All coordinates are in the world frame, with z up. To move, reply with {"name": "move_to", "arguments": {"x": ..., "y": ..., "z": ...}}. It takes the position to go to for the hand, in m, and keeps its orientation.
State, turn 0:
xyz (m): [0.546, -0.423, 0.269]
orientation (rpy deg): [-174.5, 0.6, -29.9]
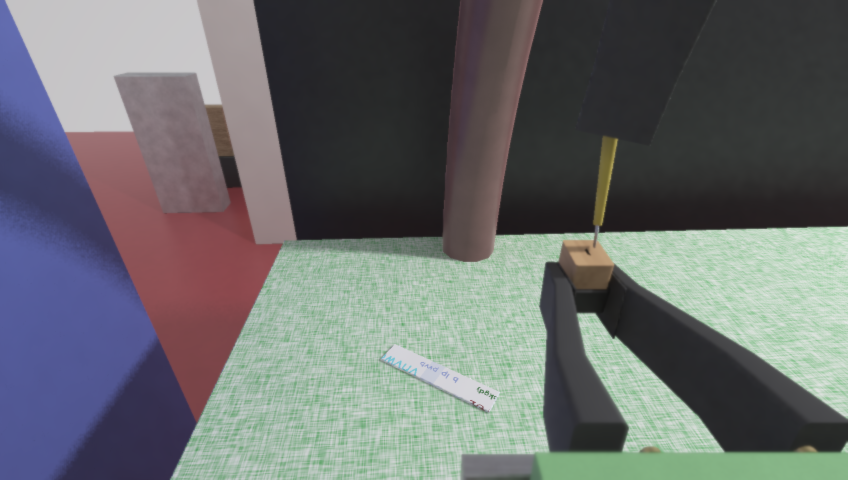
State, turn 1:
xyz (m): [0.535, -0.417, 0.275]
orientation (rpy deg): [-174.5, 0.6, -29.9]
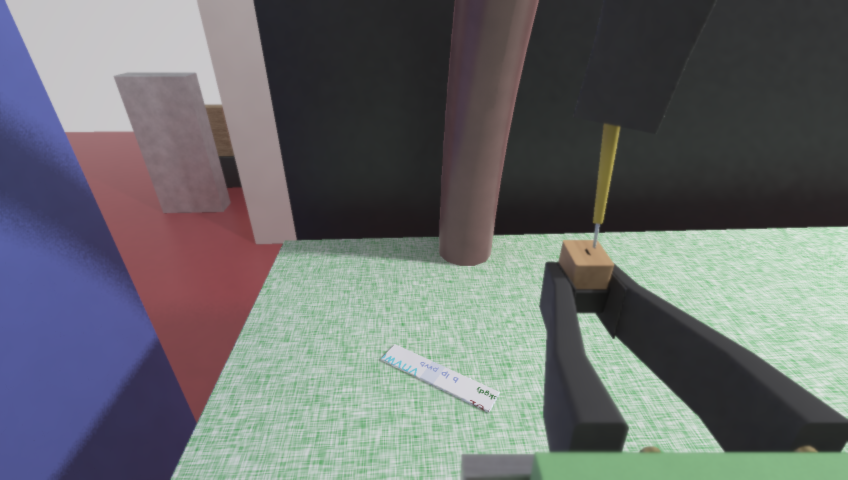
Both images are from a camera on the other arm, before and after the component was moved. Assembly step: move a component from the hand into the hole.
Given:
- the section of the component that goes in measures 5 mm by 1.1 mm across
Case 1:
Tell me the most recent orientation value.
[-174.5, 0.6, -29.9]
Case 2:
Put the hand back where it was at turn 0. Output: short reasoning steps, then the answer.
Now at [0.535, -0.417, 0.275]
Move by [0.011, -0.006, -0.006]
x: 0.535 + 0.011 = 0.546
y: -0.417 - 0.006 = -0.423
z: 0.275 - 0.006 = 0.269
Answer: {"name": "move_to", "arguments": {"x": 0.546, "y": -0.423, "z": 0.269}}
